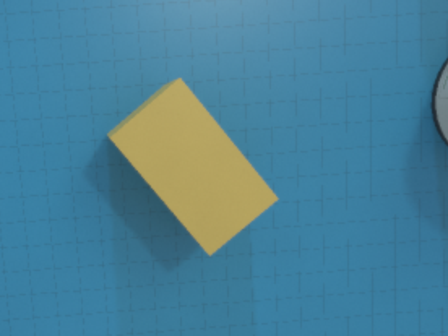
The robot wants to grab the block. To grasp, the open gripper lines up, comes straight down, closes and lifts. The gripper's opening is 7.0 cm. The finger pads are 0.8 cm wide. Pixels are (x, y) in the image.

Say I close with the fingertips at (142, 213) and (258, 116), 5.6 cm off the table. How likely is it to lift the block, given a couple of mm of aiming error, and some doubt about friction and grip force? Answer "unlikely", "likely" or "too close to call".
likely
